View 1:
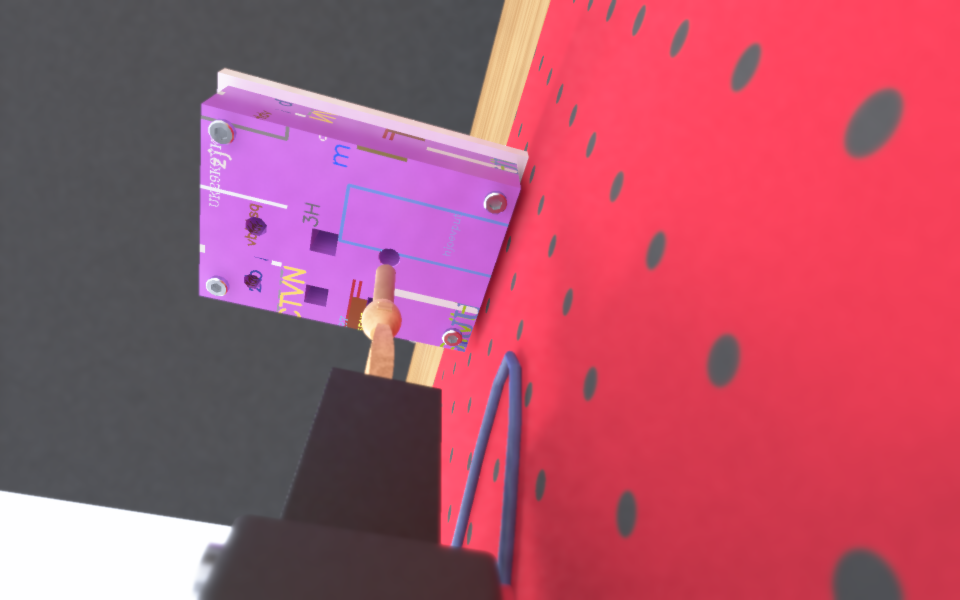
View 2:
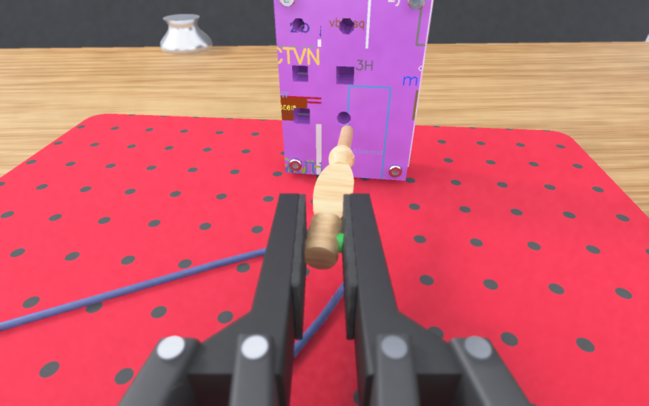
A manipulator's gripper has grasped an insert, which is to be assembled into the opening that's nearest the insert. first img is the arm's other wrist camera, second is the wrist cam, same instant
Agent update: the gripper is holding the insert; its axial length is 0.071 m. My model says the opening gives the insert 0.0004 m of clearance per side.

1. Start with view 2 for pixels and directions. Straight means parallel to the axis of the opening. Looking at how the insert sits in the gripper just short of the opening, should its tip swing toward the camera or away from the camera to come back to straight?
Its tip should swing 5° away from the camera.
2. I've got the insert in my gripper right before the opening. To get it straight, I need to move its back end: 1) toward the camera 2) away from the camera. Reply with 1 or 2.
1
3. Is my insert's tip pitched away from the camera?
No.
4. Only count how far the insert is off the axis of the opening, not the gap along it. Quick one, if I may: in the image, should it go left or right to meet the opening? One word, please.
left
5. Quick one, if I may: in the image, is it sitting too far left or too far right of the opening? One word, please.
right
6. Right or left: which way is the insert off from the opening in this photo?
It's off to the right.
